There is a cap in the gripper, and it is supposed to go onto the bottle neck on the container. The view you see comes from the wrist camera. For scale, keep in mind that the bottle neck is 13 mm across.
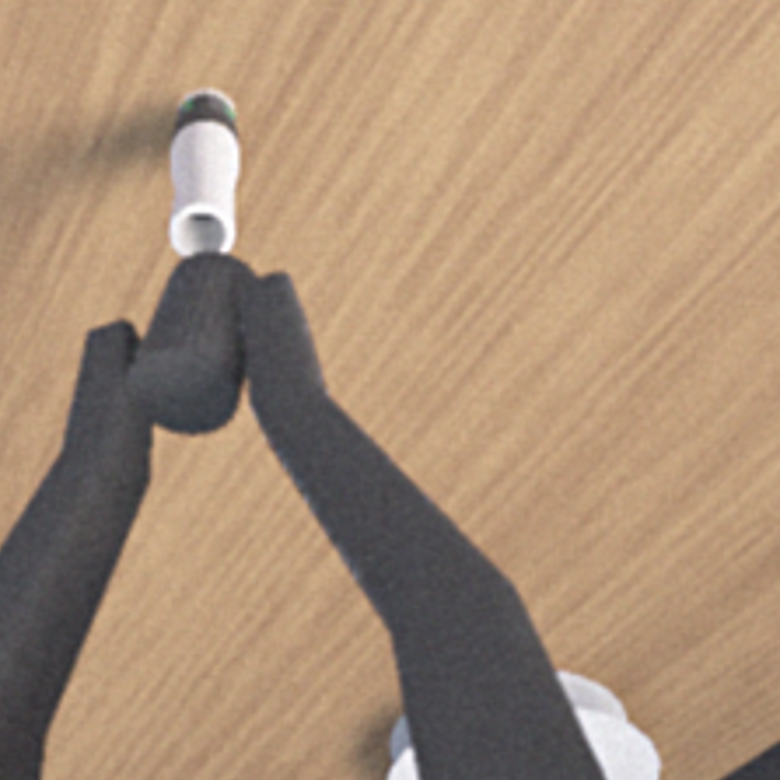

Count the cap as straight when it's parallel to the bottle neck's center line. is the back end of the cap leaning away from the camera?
yes
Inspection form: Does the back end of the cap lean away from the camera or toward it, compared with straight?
The back end leans 4° away from the camera.
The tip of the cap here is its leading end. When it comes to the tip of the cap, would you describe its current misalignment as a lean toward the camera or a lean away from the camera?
Toward
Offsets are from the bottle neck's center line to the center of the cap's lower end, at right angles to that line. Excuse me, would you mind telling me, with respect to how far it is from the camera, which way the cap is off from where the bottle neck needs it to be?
Too far from the camera
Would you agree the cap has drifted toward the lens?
No
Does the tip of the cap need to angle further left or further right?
Further left
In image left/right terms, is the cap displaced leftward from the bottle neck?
No
